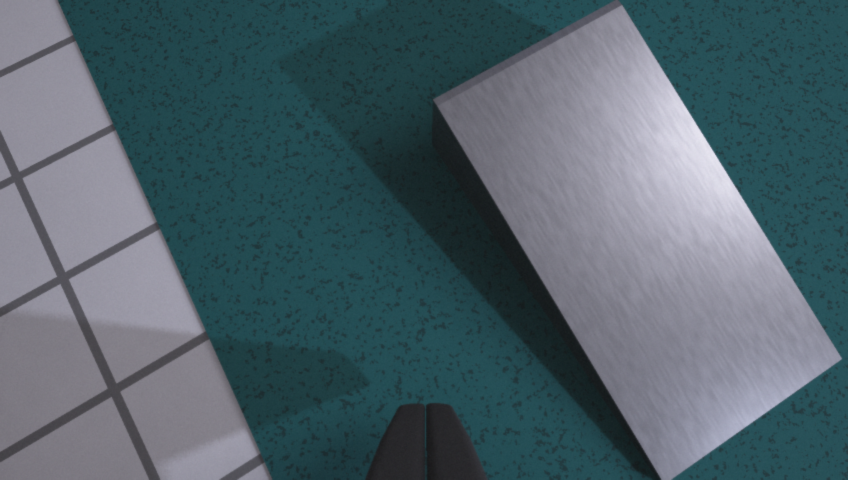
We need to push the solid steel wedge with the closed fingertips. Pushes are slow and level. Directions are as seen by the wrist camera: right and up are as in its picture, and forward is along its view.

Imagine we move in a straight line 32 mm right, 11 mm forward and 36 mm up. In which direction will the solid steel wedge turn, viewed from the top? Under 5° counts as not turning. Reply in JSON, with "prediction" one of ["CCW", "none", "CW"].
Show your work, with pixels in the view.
The push goes from (425, 411) to (559, 245).
In the view, it goes mostly up.
The center of mass is at (600, 194). Projected to the push's height, it's at (604, 189).
The push's line passes through the center of mass.
Pushing up, through the center of mass, slides it with almost no turn.
Answer: {"prediction": "none"}
